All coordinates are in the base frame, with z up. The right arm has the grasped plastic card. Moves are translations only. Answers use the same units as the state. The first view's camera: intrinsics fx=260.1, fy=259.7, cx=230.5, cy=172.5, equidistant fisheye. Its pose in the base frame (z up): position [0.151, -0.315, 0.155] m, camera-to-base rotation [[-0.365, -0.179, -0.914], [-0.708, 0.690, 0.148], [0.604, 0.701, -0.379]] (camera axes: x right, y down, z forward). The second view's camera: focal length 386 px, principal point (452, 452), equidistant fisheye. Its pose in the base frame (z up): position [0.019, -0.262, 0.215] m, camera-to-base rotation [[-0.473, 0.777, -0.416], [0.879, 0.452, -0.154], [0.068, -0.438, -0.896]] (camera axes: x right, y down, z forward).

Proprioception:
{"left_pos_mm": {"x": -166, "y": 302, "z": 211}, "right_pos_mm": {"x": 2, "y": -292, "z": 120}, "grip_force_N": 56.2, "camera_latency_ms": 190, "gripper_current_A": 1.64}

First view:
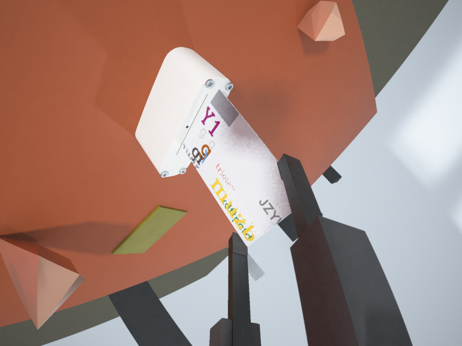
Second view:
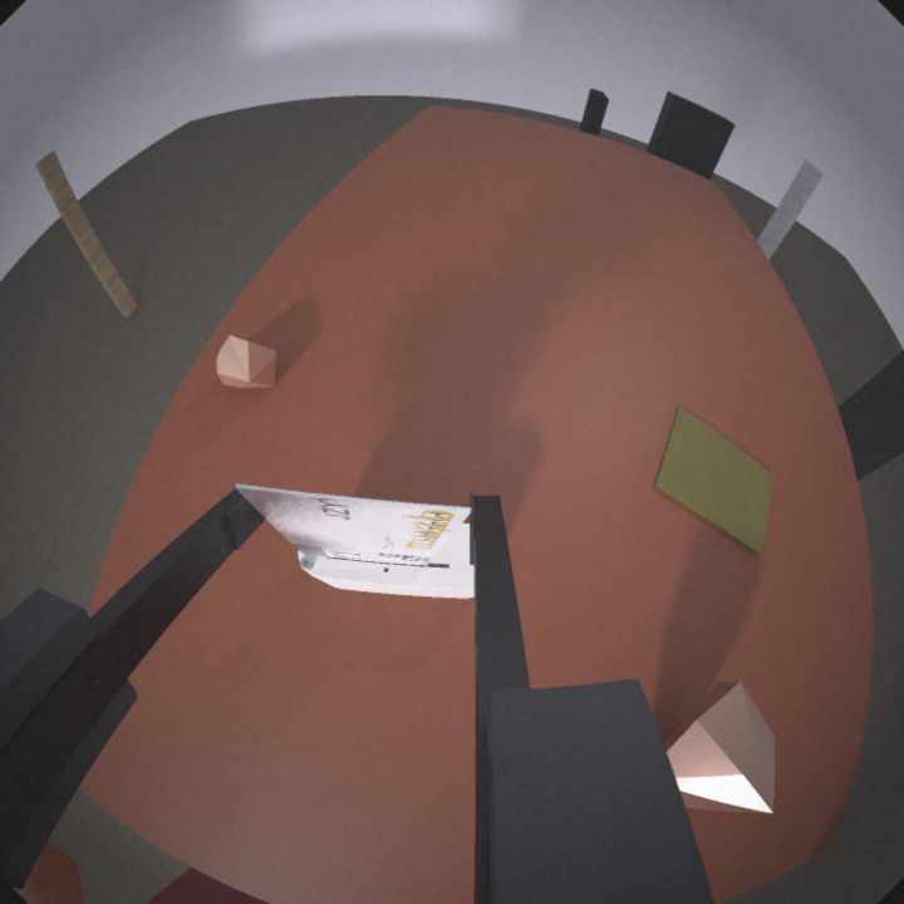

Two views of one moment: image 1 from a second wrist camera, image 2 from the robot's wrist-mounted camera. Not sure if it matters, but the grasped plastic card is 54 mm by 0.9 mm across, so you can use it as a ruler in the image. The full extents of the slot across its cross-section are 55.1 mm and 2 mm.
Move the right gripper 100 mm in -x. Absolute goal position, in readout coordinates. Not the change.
{"x": -98, "y": -292, "z": 120}
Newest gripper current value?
1.64 A
